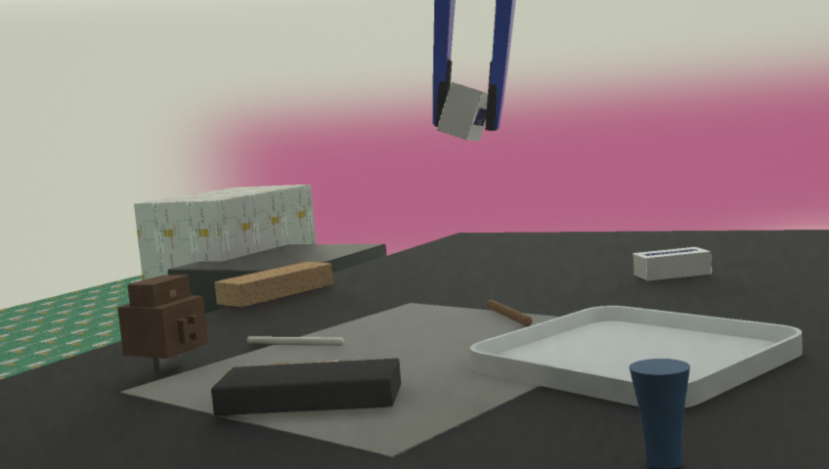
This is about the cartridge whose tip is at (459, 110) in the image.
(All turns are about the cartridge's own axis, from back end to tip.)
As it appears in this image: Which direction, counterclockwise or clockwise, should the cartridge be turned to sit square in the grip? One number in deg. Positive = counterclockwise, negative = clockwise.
14
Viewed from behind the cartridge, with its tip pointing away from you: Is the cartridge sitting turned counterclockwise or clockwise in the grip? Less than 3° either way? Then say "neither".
counterclockwise
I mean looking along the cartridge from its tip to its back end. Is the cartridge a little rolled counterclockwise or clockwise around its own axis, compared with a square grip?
clockwise
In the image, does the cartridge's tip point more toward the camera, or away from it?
toward
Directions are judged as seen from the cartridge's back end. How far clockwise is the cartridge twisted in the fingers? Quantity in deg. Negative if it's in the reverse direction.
-14
